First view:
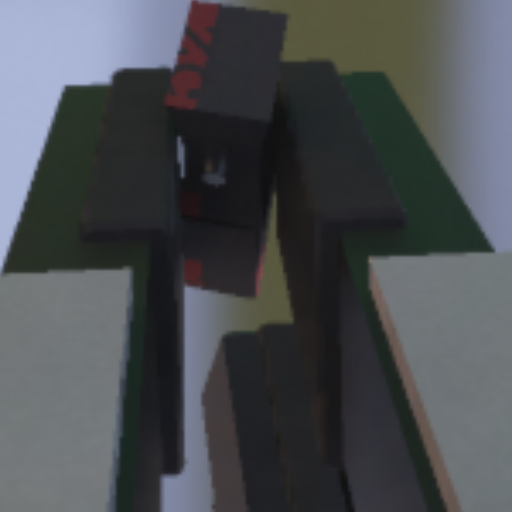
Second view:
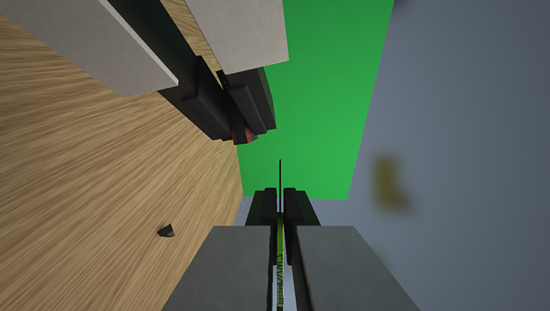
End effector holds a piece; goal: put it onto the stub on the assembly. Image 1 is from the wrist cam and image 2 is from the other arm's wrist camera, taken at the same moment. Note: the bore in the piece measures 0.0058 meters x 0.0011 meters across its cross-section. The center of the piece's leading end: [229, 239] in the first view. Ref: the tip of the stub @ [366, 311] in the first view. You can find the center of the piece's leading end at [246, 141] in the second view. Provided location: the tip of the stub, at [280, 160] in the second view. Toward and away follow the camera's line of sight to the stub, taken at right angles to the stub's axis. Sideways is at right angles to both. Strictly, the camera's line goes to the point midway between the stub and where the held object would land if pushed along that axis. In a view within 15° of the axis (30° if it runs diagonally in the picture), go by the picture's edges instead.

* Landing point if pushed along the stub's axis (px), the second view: [247, 158]
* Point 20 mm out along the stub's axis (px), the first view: [413, 240]

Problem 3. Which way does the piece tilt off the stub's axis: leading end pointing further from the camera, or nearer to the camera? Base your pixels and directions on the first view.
Further

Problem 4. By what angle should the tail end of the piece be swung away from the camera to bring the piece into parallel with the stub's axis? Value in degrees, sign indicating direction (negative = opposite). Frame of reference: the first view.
6

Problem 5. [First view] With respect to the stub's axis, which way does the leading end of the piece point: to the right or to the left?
Right
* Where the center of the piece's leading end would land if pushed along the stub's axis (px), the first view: [217, 274]

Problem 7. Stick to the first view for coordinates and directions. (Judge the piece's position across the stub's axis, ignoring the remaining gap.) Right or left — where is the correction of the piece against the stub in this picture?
Right

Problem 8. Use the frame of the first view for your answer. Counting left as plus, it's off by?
19 mm
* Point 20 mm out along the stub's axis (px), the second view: [280, 124]
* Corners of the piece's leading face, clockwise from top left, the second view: [233, 145], [244, 140], [258, 138], [248, 143]
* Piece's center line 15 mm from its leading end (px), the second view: [240, 116]

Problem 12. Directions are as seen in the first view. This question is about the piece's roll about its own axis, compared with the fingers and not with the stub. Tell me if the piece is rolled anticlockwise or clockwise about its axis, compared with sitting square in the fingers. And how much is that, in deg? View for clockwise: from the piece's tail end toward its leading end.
Clockwise, 14°

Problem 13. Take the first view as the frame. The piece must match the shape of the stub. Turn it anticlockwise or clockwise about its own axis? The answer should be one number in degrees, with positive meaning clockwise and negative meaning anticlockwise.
-14

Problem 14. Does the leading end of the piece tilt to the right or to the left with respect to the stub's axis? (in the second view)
Right

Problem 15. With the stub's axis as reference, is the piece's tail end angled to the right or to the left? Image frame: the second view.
Left

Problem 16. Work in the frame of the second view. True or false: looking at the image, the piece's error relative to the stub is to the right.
False

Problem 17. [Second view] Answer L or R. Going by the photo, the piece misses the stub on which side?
L
